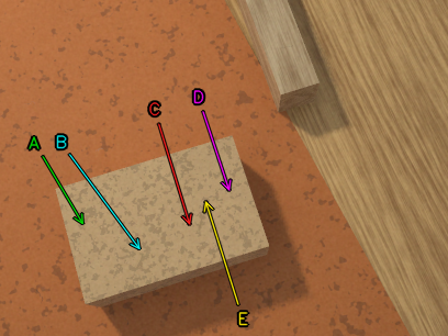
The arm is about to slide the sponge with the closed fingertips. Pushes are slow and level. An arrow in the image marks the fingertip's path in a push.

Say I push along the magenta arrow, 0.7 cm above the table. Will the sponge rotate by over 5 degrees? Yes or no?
Yes

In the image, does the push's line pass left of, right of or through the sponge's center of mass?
Right of it

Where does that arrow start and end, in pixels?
From (203, 111) to (229, 189)
